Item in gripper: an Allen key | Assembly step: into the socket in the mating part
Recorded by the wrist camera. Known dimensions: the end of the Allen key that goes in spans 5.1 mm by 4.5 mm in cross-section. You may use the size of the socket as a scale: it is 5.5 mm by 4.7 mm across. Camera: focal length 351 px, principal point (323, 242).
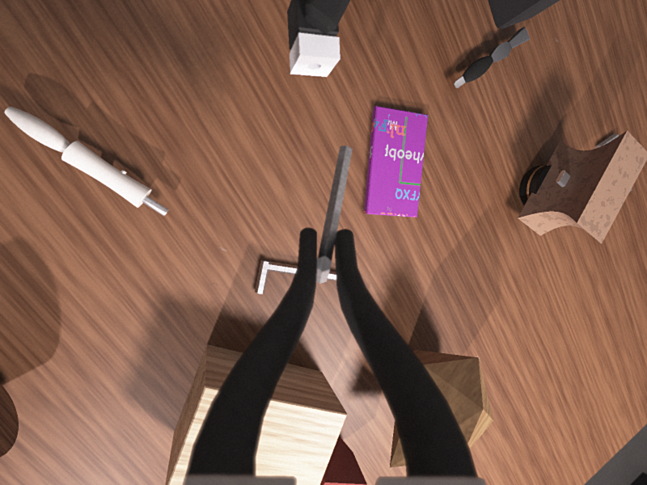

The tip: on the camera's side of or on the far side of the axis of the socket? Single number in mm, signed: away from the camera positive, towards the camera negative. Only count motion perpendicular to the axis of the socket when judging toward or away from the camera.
-3

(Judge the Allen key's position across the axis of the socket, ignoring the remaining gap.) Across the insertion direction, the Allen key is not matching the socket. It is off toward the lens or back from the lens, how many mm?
Toward the lens, 3 mm.

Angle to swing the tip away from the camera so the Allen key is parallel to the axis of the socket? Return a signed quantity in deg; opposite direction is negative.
-23

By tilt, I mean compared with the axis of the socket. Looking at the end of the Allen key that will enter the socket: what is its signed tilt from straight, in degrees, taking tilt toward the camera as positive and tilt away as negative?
-23°

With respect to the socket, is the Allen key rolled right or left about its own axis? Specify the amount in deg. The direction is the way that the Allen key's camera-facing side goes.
Can't tell exactly from this view: somewhere between 24° left and 9° right. I'd look again from closer, or from another side.

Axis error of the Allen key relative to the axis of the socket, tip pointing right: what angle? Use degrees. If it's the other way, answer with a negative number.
12

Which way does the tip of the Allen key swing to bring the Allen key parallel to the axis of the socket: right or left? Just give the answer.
Left

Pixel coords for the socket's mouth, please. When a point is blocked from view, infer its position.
(314, 66)

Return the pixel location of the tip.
(345, 149)

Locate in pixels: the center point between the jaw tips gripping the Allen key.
(325, 239)

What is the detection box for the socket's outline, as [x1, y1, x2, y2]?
[307, 63, 321, 69]

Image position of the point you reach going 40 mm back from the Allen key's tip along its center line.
(325, 256)

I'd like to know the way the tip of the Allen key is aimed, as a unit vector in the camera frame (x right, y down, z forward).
[0.18, -0.93, 0.32]

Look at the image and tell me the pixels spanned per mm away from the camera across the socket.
1.2

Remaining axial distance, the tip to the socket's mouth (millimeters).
30 mm

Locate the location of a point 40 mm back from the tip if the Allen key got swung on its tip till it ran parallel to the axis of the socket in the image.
(350, 261)

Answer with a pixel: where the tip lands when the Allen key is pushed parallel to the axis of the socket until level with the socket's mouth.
(341, 60)

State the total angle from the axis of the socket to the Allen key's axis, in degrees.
26°
